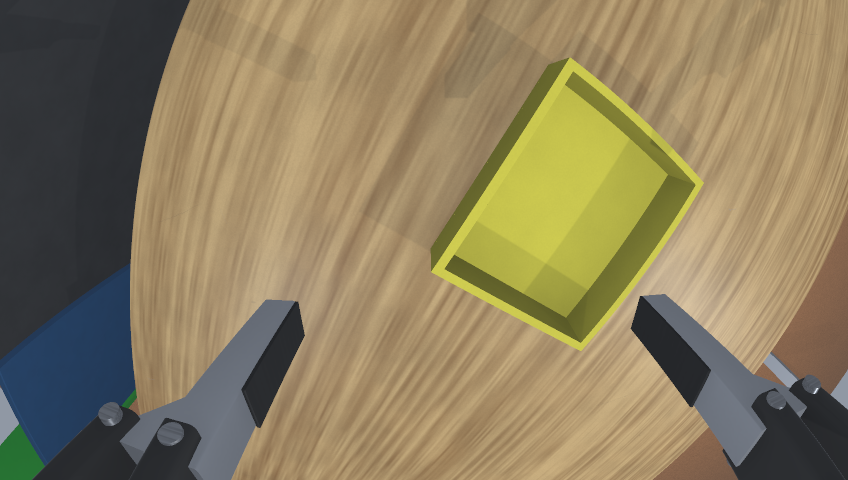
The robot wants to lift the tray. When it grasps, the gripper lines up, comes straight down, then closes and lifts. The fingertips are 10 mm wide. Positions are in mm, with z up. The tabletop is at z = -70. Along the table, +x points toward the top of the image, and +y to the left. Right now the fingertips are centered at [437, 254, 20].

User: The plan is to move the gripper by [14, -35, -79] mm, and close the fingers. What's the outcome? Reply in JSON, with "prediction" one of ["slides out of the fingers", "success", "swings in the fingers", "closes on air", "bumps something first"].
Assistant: {"prediction": "success"}
